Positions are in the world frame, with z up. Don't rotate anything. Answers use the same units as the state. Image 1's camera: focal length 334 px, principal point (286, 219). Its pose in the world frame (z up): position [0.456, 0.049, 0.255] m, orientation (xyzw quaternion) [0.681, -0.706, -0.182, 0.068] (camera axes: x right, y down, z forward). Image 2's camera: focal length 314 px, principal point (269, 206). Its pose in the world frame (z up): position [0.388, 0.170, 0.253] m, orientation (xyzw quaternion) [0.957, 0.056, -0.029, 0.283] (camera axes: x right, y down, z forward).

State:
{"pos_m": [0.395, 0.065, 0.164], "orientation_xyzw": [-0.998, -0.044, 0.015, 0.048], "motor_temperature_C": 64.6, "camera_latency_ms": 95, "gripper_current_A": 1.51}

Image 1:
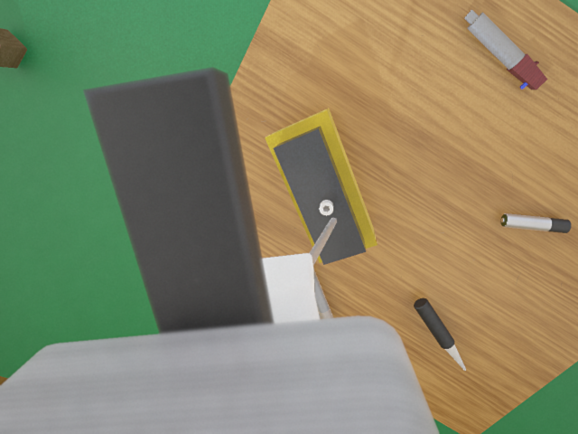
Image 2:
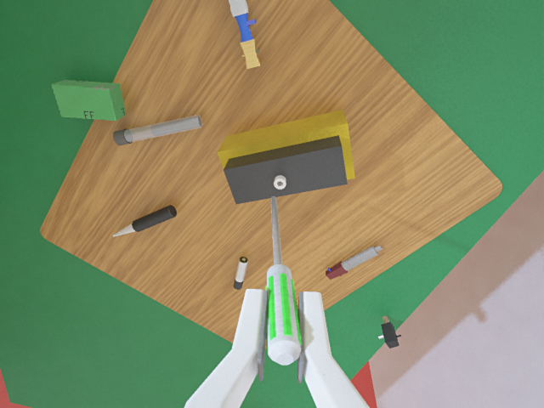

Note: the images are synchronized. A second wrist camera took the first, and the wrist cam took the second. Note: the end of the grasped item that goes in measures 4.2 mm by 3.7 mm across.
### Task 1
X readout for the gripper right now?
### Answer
0.395 m
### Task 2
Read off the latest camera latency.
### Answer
95 ms
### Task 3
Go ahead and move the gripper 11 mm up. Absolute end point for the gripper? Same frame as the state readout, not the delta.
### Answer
[0.395, 0.065, 0.175]
